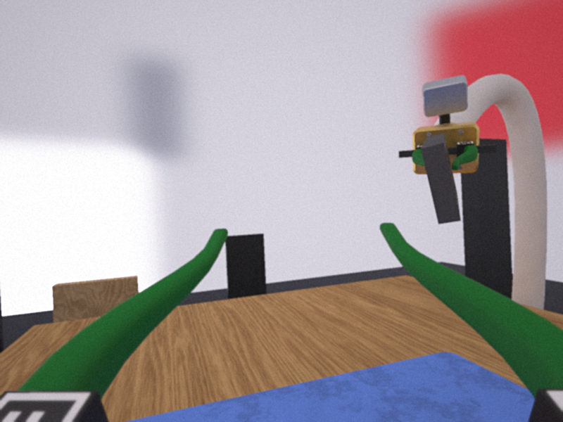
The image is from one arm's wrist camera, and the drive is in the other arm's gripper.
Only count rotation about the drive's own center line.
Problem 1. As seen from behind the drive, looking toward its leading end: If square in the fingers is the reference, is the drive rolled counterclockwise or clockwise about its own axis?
Clockwise
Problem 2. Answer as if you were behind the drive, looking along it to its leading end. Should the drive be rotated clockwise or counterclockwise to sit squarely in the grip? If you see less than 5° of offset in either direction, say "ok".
Counterclockwise
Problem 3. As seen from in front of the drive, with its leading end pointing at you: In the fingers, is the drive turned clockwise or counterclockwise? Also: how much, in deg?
11.4° counterclockwise
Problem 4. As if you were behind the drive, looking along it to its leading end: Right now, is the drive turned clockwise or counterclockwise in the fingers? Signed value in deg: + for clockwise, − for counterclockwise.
11.4
